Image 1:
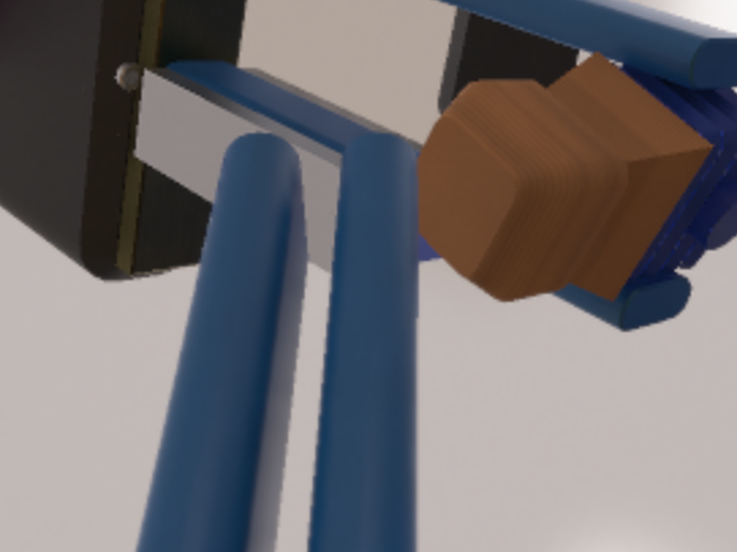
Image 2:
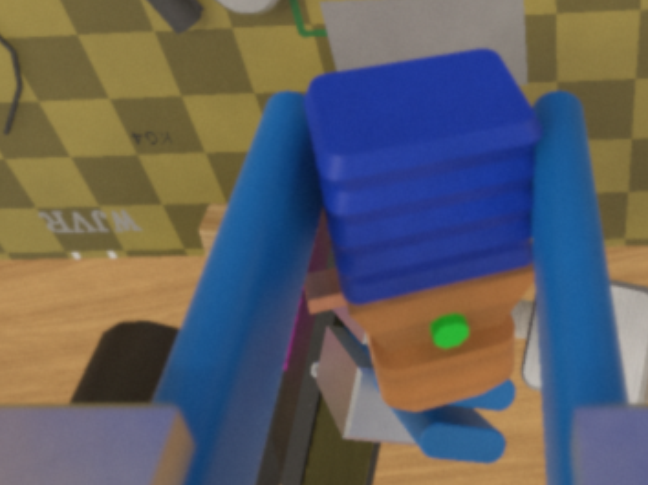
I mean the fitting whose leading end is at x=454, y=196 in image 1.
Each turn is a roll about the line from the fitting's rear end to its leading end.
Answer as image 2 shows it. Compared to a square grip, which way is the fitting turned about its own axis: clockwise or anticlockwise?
anticlockwise

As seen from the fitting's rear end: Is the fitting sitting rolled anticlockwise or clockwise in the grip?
anticlockwise

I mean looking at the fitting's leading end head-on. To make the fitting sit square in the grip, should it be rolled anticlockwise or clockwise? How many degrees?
anticlockwise, 18°

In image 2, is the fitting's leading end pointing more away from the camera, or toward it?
away

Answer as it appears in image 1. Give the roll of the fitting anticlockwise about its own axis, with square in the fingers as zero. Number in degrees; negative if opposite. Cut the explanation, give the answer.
-18
